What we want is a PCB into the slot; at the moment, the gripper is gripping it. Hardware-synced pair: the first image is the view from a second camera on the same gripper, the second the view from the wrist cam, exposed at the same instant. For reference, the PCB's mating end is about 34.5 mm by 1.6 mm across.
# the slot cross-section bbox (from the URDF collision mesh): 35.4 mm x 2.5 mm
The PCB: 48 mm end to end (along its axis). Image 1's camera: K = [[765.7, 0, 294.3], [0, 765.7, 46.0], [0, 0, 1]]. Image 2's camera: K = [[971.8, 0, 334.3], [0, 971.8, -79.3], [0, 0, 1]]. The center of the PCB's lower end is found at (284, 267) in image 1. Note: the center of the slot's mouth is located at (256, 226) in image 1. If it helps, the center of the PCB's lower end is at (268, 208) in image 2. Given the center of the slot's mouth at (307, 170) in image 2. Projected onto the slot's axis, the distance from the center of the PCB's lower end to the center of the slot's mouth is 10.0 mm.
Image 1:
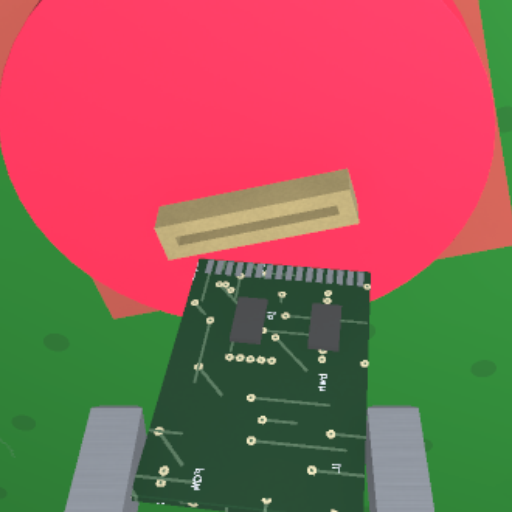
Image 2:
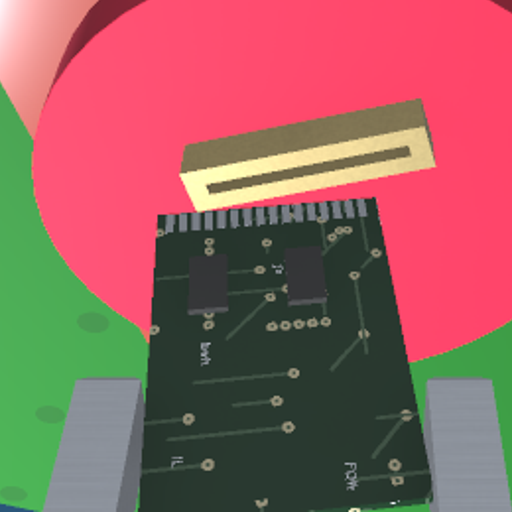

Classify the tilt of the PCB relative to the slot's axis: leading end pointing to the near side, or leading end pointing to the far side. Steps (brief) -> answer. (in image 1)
Leading end at (284, 267)
30 mm back along its center line: (262, 401)
If it were straight, that would be at (281, 399)
The difference has a component of 3.7 px to the far side
At about 3.95 px/mm, that's 3.7 / 3.95 = 0.9 mm
Its back end leans asin(0.9 / 30) = 2° that way, so its leading end points to the near side
So: Near side
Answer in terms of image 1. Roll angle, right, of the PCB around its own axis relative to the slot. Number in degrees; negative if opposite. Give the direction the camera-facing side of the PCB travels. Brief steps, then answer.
Across its leading end, its midline runs from (199, 260) to (370, 274)
Matched to the slot, that would run from (203, 275) to (369, 258)
So it's rolled about 15° right
So: 15
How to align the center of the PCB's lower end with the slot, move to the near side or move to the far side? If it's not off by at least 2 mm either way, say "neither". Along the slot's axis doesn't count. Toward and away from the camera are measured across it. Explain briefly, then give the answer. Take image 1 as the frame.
Image 1: leading end at (284, 267), slot at (256, 226)
Image 2: leading end at (268, 208), slot at (307, 170)
Let g be the gap along the axis, d the offset away from image 1's camera, and s the offset to the right in image 1
s ≈ 6.1 mm
In image 1 it looks 7.7 mm out along the axis: 0.67 g + 0.74 d - 0.02 s = 7.7
In image 2 it looks 6.0 mm out along the axis: 0.71 g - 0.7 d - 0.01 s = 6.0
Solving: g = 10.0 mm, d = 1.5 mm
So: neither
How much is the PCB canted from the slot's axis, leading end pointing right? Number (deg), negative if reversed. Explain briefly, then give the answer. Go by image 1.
Leading end at (284, 267)
30 mm back along its center line: (262, 401)
If it were straight, that would be at (281, 399)
The difference has a component of 18.4 px left
At about 6.01 px/mm, that's 18.4 / 6.01 = 3.1 mm
Its back end leans asin(3.1 / 30) = 6° that way, so its leading end points right
So: 6
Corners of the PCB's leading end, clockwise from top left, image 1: (199, 257), (370, 271), (370, 277), (200, 263)
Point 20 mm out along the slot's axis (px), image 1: (251, 298)
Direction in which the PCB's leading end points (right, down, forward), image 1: [0.11, -0.50, 0.86]
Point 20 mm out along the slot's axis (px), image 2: (304, 267)
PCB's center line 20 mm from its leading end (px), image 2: (275, 314)
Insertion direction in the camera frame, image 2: [-0.01, -0.51, 0.86]
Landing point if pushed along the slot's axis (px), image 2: (271, 162)
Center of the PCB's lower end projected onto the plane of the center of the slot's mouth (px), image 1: (285, 232)
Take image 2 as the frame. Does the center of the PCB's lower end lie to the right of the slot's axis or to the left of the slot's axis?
Left
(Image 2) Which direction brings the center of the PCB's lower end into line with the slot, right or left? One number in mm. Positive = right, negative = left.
6.1
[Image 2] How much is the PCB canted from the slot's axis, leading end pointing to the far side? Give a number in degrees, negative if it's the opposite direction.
2
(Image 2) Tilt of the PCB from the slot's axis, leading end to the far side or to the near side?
Far side
